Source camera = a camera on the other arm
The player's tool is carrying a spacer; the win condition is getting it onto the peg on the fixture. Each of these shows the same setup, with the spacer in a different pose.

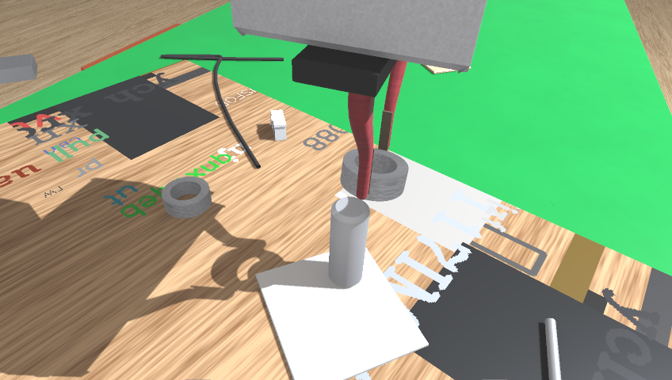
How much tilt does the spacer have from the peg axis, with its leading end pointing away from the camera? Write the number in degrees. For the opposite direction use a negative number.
-8
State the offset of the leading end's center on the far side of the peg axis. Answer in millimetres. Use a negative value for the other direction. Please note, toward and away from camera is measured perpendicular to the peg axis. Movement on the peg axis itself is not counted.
2
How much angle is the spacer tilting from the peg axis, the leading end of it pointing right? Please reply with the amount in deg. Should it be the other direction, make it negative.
-3

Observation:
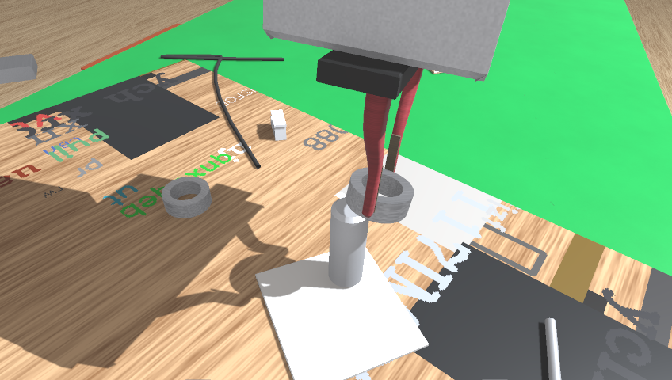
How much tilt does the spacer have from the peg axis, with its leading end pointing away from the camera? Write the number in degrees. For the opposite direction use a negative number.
-7
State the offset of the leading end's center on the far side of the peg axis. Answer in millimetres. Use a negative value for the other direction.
-2
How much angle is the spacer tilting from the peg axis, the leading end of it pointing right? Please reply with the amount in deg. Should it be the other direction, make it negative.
-8

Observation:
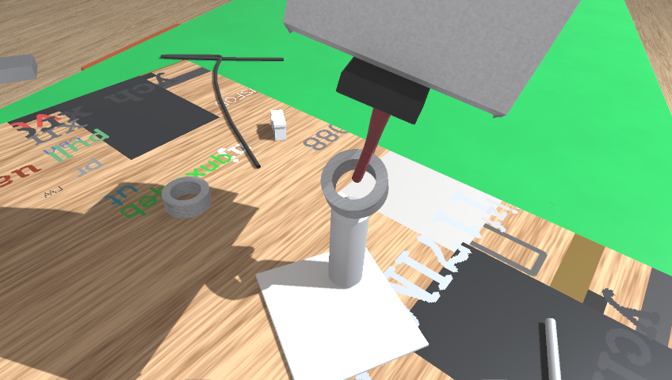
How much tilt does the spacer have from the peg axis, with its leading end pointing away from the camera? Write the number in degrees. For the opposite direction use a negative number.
29
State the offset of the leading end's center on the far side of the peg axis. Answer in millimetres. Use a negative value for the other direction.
0
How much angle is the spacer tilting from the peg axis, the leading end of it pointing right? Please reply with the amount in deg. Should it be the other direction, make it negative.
7

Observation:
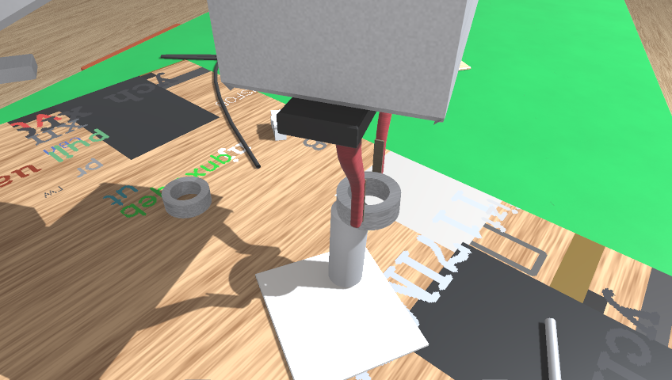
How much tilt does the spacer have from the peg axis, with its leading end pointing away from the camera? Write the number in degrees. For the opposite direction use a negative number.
0
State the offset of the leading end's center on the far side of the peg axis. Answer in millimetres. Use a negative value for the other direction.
-1
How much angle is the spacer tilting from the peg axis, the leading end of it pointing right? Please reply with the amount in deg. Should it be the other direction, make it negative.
4

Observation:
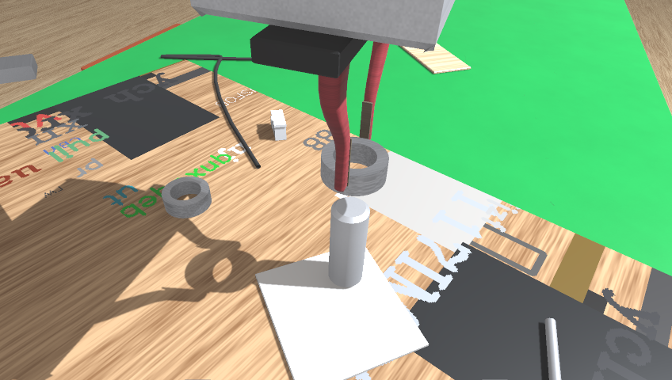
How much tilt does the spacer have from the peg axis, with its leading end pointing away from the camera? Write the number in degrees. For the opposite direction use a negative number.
0
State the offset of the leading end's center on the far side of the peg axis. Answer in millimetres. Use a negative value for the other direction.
0
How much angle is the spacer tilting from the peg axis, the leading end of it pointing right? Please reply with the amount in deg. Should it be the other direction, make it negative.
0

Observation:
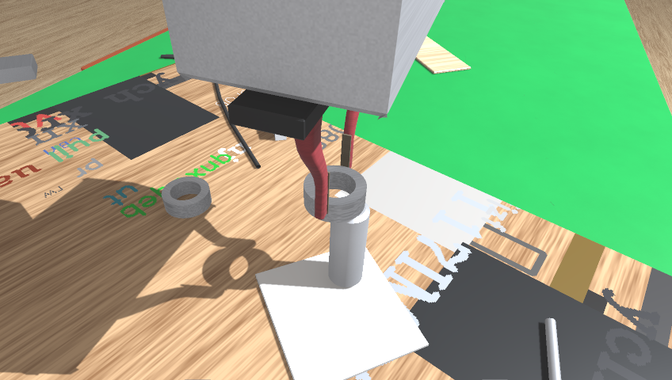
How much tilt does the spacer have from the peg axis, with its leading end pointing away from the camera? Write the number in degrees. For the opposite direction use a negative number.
0
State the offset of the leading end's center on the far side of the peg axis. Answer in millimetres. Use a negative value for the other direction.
2
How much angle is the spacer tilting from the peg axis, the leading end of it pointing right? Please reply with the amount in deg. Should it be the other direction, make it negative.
0

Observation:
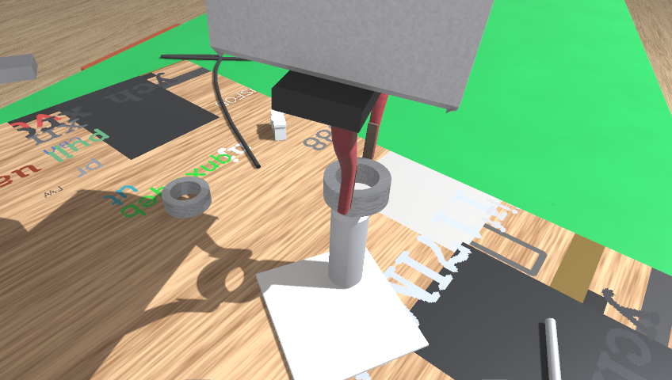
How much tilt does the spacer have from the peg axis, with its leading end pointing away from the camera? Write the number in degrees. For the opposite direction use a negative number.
-1
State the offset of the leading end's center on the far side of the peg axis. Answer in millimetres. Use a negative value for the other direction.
-5
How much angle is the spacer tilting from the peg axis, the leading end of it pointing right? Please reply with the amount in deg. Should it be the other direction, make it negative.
1

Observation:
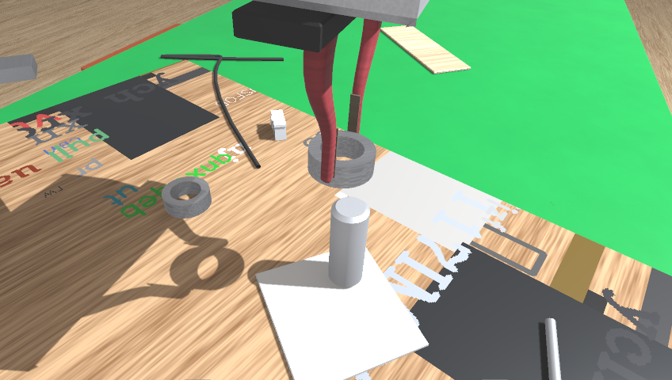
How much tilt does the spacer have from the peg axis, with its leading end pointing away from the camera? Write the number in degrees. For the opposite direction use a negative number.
-2
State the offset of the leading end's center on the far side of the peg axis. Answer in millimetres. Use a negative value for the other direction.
1
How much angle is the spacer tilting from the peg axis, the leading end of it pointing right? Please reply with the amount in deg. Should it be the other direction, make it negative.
-1
